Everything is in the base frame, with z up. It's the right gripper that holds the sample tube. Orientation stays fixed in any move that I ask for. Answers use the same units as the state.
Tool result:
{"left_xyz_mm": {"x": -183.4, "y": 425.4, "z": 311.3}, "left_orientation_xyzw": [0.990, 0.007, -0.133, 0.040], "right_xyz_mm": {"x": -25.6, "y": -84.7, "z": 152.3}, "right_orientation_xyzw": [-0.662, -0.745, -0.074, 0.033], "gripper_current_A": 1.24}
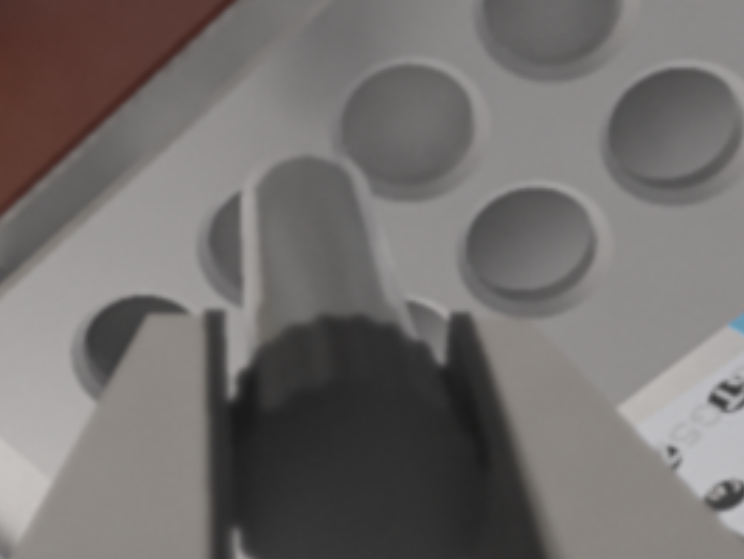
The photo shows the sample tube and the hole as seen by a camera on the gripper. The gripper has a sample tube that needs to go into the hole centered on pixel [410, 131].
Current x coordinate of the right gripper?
-25.6
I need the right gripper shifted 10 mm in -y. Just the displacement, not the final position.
{"x": 0.0, "y": -10.0, "z": 0.0}
